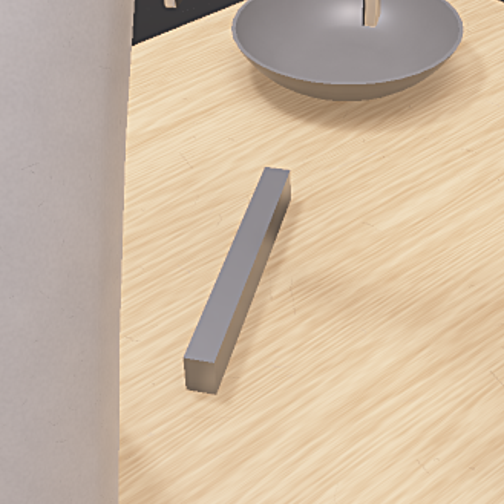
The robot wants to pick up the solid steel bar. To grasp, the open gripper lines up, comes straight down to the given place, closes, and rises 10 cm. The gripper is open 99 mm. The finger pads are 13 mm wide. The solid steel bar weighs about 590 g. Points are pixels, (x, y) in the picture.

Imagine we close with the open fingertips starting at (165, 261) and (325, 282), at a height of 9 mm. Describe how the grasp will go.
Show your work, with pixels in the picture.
Way in: clear.
The fingers overlap it by 15 mm from their tips.
Width at the pads: 17 mm
Once gripped, the pads press on it head-on.
Weight: about 590 g
Center of mass: (242, 270), 3 mm horizontally from the middle of where it's gripped
The pads can hold that.
Answer: It's held firmly, and lifts cleanly.
